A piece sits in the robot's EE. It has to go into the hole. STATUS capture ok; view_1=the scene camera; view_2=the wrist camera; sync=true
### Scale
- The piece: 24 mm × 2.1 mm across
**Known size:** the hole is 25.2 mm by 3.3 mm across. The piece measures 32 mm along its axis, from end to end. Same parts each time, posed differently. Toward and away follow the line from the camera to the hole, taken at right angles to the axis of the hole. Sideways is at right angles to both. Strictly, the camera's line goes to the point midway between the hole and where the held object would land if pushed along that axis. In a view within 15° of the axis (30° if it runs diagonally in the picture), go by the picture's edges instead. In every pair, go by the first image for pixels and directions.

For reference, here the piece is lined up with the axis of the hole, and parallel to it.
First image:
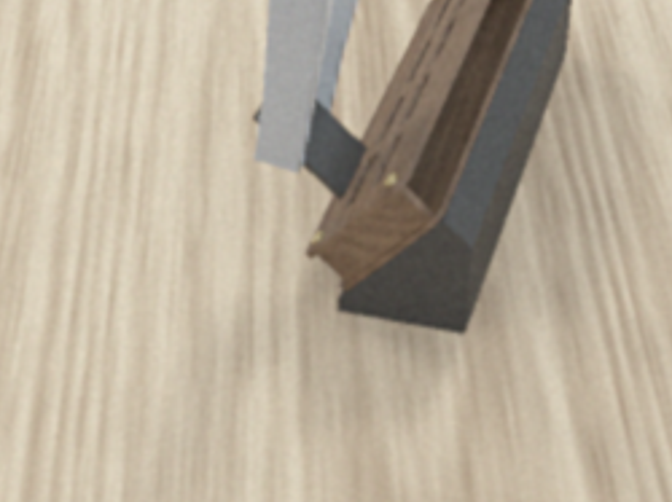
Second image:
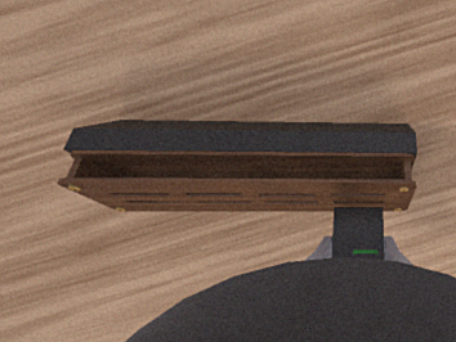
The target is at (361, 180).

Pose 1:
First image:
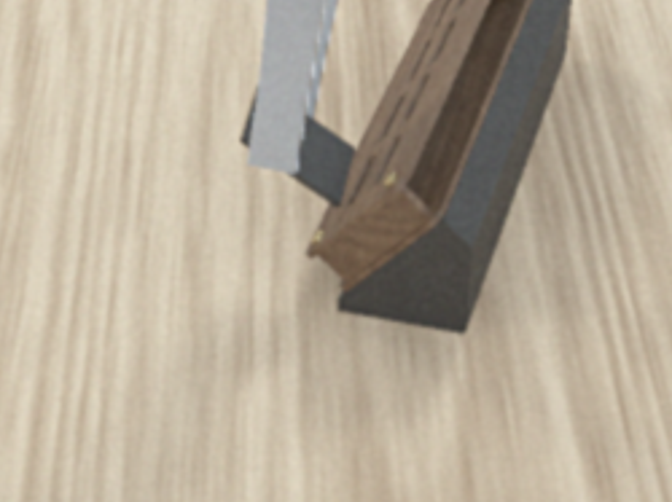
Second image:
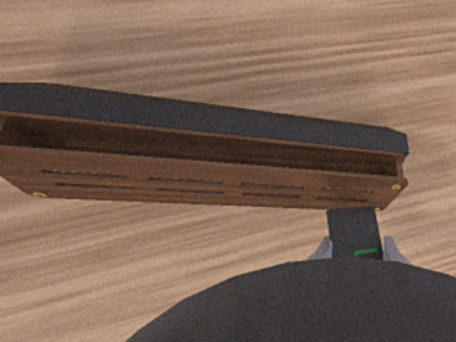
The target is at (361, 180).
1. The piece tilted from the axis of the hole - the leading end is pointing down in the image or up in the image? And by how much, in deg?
Up, 8 degrees
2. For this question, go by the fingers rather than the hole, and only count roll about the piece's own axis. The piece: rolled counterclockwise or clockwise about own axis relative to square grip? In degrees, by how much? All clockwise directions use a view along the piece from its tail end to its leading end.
Clockwise, 17 degrees
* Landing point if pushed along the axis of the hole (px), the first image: (357, 188)

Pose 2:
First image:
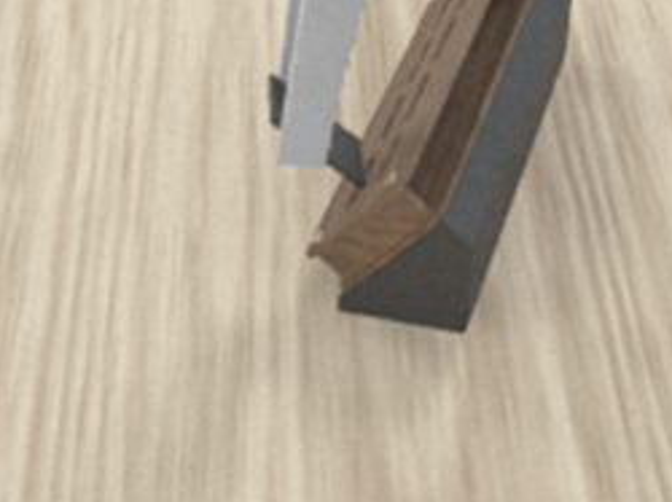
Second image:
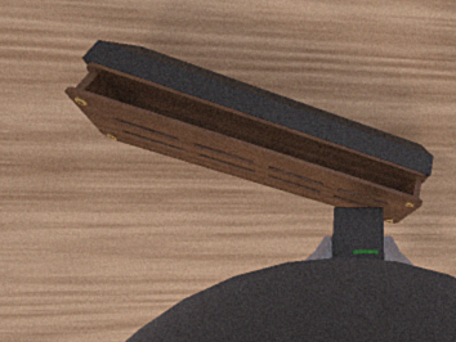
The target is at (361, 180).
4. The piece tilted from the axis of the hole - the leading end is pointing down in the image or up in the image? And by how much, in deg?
Up, 6 degrees
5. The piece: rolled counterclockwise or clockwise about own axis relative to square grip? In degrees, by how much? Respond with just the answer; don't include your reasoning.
0 degrees
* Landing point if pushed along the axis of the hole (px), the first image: (370, 173)

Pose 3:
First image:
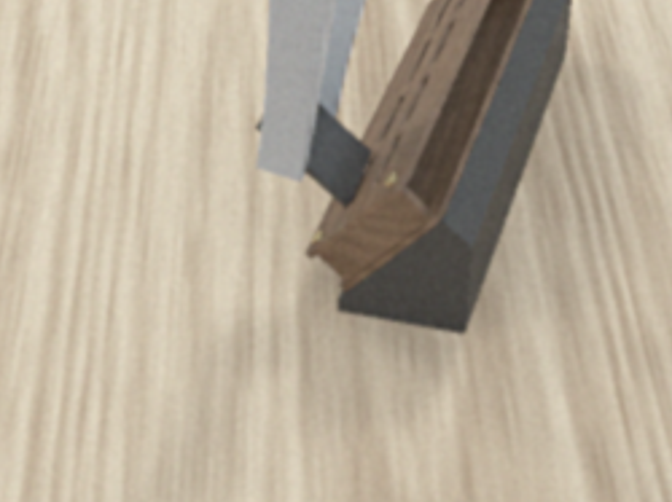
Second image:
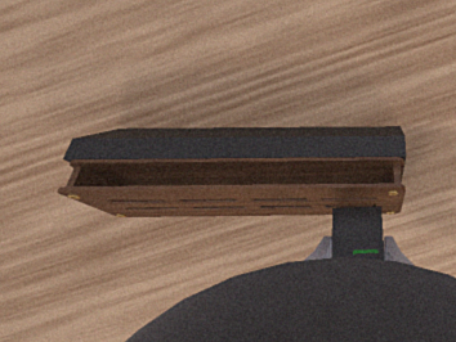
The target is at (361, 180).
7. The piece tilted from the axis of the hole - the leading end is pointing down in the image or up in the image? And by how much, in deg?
Up, 1 degree
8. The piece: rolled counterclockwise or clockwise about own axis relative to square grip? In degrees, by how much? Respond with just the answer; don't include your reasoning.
0 degrees
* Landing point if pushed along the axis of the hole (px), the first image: (362, 182)

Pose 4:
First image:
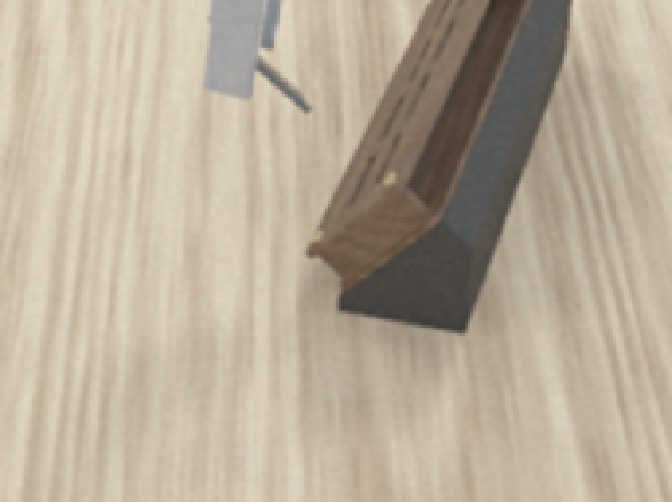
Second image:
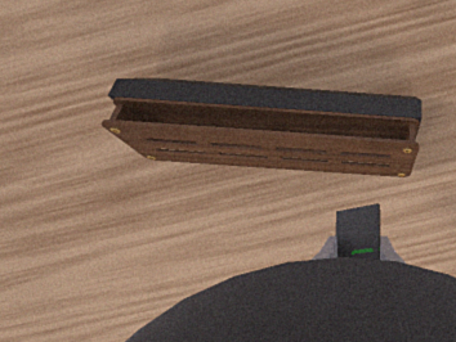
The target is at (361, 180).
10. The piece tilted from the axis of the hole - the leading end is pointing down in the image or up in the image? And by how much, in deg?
Up, 2 degrees
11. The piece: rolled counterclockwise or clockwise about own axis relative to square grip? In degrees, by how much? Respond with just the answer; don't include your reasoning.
Counterclockwise, 31 degrees
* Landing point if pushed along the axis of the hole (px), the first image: (372, 168)

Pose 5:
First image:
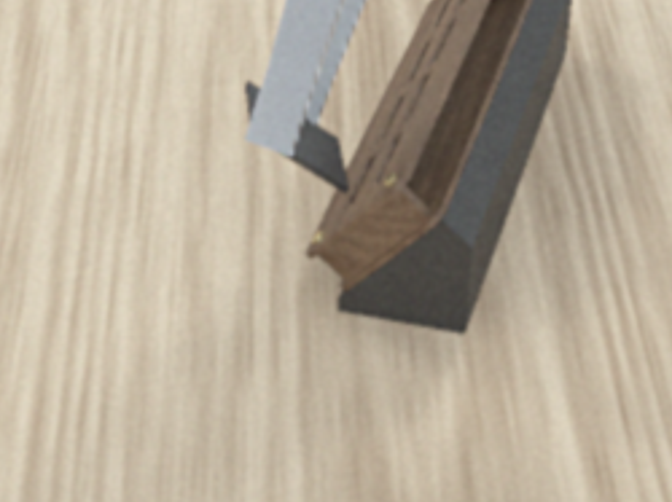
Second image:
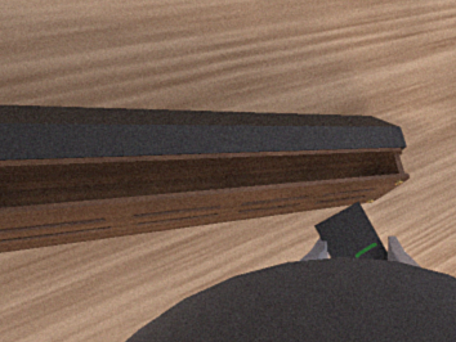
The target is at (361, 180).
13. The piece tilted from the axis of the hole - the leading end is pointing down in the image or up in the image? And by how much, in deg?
Up, 10 degrees
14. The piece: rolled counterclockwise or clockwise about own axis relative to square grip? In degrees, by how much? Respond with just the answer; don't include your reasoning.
Clockwise, 16 degrees
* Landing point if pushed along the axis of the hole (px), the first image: (357, 180)
